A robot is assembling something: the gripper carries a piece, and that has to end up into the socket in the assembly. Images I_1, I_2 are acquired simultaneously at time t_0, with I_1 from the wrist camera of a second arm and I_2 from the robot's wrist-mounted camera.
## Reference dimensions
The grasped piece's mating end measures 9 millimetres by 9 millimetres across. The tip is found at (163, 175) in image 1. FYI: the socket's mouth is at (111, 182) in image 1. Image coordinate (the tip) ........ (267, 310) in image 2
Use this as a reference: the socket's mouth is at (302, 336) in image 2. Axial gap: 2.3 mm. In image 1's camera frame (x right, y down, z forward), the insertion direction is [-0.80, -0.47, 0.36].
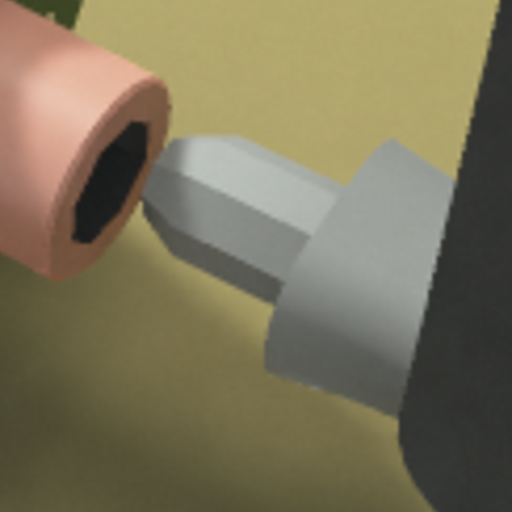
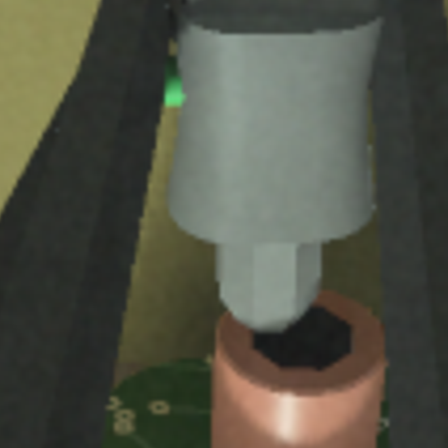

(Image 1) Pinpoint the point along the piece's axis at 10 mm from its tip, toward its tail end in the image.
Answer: (285, 234)

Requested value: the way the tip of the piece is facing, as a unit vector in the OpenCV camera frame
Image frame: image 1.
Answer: [-0.82, -0.44, 0.37]

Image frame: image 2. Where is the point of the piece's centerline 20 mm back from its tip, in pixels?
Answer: (272, 140)

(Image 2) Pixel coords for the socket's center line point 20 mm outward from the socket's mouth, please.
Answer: (316, 165)

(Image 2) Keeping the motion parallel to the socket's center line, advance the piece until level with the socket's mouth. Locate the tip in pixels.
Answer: (265, 328)

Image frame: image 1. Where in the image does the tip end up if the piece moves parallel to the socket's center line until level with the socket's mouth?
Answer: (136, 161)

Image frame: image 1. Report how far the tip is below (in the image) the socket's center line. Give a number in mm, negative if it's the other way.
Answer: -2

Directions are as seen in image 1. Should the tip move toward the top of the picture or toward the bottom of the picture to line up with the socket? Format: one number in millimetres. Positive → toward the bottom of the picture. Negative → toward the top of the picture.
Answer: 2

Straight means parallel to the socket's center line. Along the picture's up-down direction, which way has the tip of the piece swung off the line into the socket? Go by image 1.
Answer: Downward

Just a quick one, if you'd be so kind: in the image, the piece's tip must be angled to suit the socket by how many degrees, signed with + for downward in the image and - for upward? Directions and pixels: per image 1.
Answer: -2.1°
